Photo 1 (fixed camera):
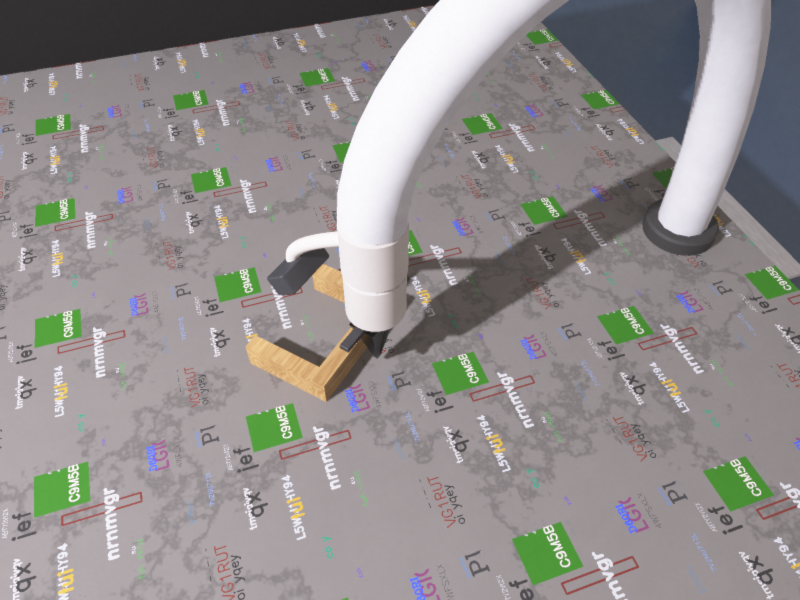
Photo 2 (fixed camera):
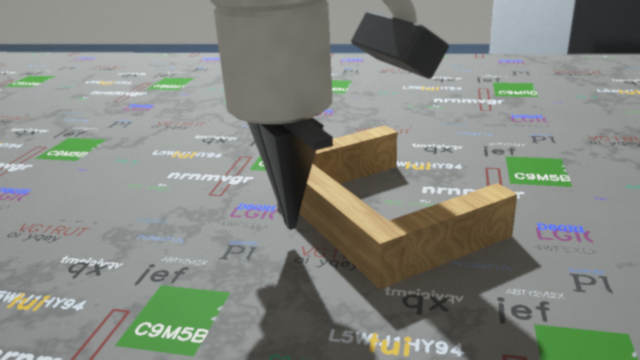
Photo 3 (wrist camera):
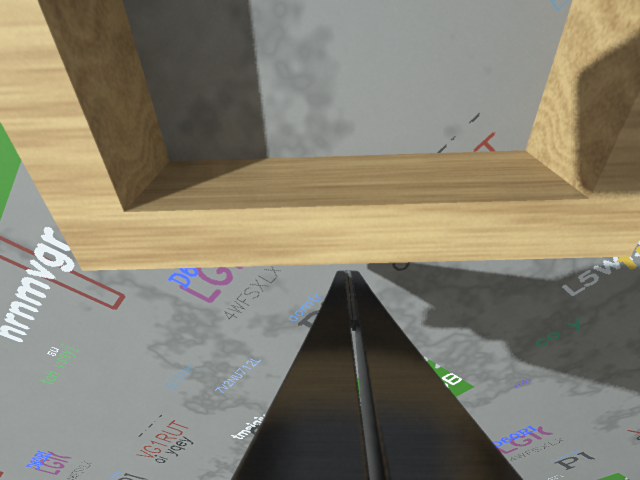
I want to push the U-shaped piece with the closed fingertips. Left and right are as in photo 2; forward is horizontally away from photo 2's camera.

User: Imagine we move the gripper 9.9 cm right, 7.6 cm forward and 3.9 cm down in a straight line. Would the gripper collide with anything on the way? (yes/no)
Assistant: yes
